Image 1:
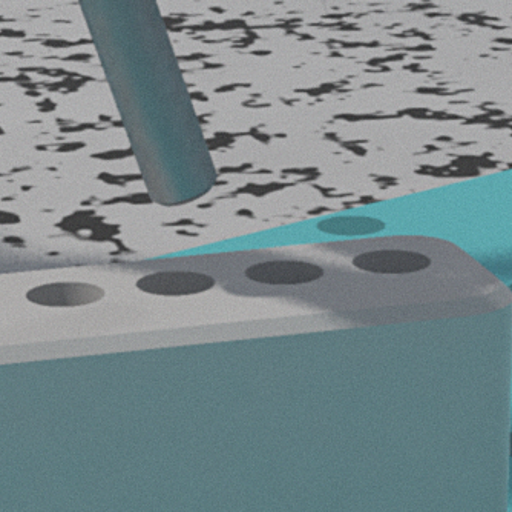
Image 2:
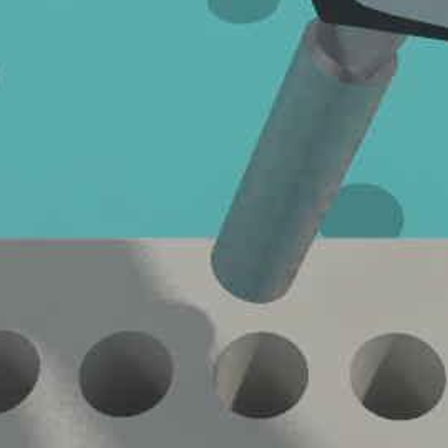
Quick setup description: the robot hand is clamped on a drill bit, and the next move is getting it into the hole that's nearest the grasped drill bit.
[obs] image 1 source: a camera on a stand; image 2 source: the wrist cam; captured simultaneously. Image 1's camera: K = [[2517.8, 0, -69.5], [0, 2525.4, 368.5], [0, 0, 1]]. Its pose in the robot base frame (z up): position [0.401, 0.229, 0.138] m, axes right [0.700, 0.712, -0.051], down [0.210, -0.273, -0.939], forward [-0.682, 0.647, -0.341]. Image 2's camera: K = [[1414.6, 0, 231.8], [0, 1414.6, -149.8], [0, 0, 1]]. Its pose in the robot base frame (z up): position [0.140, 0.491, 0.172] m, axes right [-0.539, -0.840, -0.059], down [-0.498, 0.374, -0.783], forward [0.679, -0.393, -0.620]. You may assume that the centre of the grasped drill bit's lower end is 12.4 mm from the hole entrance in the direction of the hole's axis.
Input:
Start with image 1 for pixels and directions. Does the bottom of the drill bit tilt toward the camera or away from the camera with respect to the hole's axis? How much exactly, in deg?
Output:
away, 6°
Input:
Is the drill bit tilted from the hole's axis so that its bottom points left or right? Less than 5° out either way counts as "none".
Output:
right
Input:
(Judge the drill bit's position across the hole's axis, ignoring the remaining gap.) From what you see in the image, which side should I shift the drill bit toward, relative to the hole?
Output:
The left
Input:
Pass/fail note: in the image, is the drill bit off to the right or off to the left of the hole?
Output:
Off to the right
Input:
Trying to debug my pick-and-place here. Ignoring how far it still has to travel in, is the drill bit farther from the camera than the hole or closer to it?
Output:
Closer
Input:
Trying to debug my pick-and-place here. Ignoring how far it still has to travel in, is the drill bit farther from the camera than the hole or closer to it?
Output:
Closer
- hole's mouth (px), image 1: [175, 283]
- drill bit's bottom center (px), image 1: [185, 192]
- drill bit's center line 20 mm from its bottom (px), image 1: [131, 41]
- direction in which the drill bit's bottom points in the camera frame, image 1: [0.35, 0.85, 0.39]
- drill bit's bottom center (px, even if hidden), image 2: [250, 270]
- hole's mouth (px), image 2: [260, 374]
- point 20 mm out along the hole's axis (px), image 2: [250, 254]
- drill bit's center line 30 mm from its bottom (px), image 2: [343, 64]
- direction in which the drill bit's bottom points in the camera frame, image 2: [-0.26, 0.76, 0.59]
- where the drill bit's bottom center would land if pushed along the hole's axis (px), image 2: [256, 342]
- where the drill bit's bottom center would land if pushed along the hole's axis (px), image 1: [187, 291]
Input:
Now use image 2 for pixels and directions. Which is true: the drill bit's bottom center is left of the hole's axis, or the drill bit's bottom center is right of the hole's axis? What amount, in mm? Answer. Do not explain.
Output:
0 mm
